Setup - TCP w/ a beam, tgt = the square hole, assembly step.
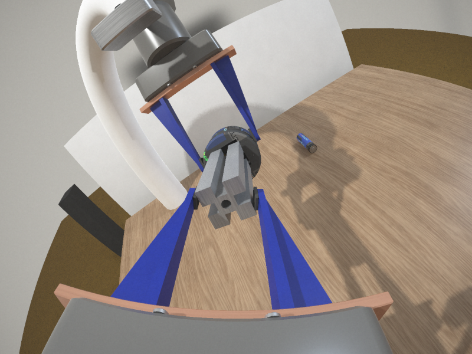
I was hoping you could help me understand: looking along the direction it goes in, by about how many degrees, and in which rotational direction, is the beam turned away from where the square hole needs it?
8° clockwise
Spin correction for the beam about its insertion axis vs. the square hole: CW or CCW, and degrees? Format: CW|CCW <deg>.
CCW 8
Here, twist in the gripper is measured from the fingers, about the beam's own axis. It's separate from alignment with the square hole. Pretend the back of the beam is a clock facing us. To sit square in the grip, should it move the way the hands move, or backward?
It should move the way the hands move, 24°.
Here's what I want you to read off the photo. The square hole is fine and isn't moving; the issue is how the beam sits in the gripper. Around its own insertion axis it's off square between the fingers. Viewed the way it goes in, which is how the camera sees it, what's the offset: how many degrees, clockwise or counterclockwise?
24 degrees counterclockwise
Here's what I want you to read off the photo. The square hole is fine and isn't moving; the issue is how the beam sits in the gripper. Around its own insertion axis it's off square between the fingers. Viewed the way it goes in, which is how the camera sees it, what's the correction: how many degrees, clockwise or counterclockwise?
24 degrees clockwise
